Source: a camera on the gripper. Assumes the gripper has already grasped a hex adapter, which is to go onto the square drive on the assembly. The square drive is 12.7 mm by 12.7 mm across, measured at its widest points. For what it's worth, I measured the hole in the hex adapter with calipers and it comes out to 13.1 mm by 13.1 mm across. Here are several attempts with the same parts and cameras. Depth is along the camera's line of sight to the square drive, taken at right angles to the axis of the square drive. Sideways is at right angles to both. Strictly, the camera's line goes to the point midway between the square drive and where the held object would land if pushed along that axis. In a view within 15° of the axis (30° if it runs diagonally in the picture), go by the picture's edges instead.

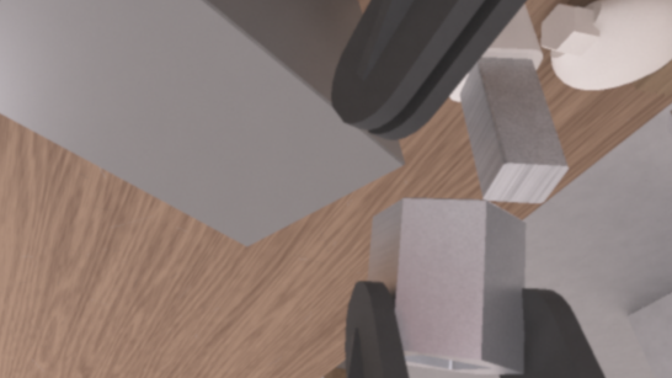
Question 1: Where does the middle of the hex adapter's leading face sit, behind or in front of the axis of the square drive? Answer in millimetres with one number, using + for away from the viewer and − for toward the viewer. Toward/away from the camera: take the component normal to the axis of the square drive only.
-15.2
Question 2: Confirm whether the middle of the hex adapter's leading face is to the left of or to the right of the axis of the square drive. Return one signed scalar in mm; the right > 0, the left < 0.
-15.0
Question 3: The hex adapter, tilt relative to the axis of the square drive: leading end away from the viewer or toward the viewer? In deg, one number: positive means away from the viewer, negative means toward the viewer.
-15

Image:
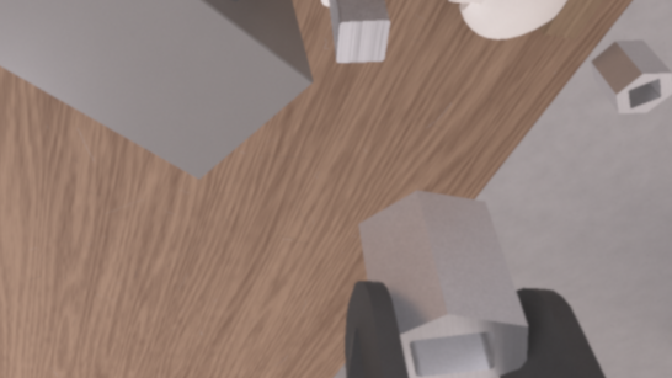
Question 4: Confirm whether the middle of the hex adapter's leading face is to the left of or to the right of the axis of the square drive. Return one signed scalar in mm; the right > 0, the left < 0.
+4.8

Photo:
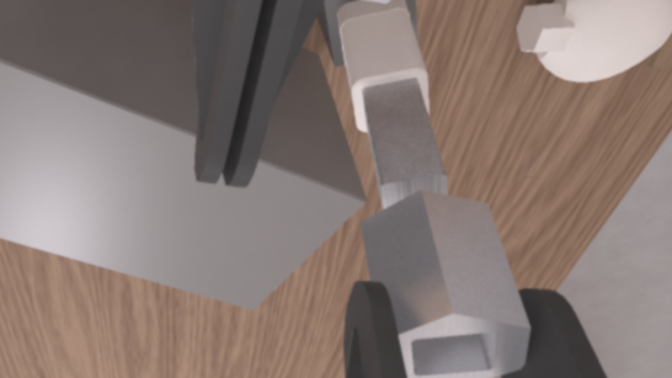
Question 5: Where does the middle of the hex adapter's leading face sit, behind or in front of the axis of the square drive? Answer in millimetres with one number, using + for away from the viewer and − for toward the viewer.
0.0
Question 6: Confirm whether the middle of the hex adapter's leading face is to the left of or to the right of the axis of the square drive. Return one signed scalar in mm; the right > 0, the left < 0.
+0.1
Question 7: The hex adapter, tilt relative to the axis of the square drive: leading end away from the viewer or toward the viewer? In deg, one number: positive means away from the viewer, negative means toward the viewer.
0

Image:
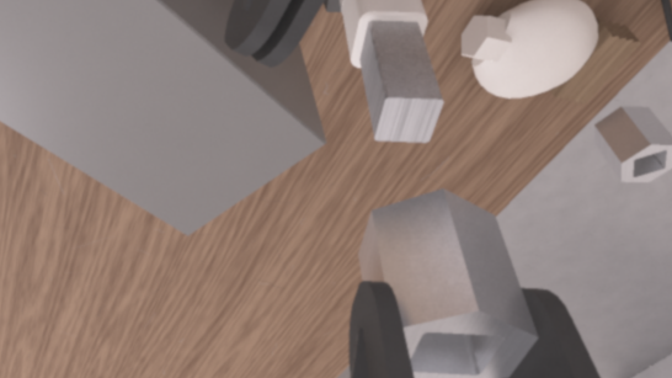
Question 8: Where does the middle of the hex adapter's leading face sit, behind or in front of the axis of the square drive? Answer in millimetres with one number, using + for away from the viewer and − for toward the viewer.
+1.9
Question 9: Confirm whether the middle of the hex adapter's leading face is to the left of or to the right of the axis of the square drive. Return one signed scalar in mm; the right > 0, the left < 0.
-2.3
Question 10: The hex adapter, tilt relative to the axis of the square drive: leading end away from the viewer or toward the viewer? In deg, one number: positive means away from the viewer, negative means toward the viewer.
0
